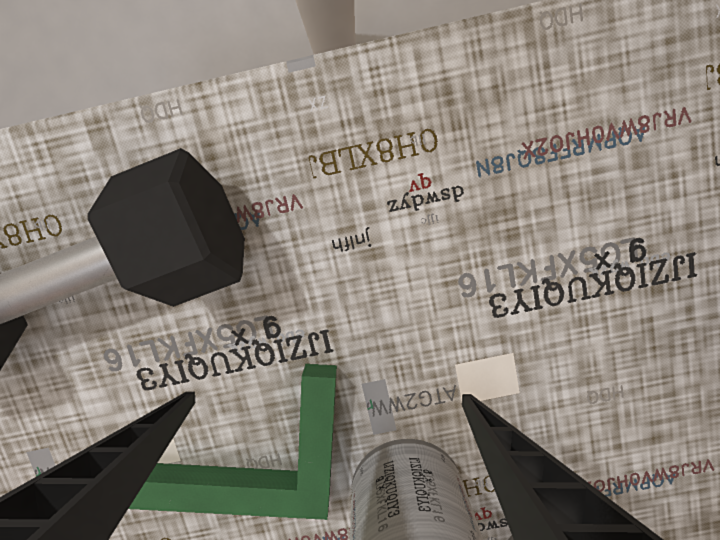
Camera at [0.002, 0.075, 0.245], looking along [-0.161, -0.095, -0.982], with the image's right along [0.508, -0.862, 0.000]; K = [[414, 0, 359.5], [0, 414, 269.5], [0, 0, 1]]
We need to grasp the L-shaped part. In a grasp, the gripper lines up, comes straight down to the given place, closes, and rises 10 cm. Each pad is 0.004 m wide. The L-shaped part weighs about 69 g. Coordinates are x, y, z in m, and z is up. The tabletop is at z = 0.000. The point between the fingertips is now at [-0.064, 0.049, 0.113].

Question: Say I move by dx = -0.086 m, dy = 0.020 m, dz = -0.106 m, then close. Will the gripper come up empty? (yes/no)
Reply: yes
